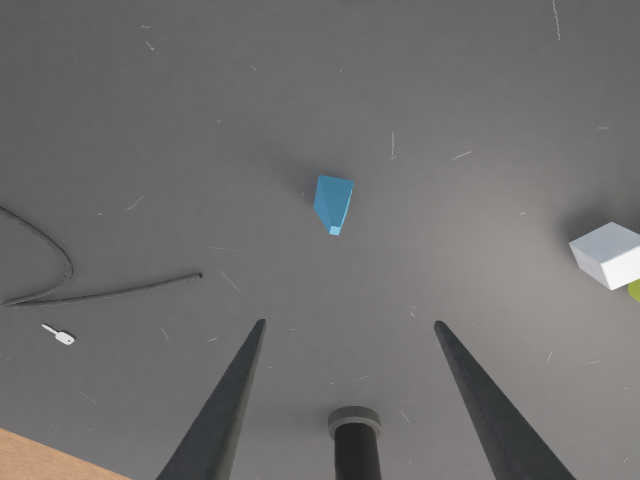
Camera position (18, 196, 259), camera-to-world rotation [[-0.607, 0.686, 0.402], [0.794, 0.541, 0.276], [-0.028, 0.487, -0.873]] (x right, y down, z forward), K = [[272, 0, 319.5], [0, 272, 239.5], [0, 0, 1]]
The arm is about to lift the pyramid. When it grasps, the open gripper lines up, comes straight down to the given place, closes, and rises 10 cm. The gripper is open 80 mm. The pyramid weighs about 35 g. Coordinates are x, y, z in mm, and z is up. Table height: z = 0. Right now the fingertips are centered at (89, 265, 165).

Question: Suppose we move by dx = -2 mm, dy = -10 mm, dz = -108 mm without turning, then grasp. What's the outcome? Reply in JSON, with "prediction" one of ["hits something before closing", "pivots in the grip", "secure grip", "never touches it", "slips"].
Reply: {"prediction": "secure grip"}

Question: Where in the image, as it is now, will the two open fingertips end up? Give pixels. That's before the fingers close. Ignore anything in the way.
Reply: (284, 216) and (383, 215)

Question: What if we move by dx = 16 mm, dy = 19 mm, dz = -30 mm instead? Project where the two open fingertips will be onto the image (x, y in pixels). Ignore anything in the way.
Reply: (288, 314) and (418, 315)

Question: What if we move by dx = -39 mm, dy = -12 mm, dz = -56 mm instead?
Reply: (302, 205) and (439, 204)

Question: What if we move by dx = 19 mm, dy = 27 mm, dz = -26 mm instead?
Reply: (295, 328) and (425, 329)

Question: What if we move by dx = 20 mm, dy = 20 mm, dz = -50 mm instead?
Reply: (290, 298) and (407, 299)
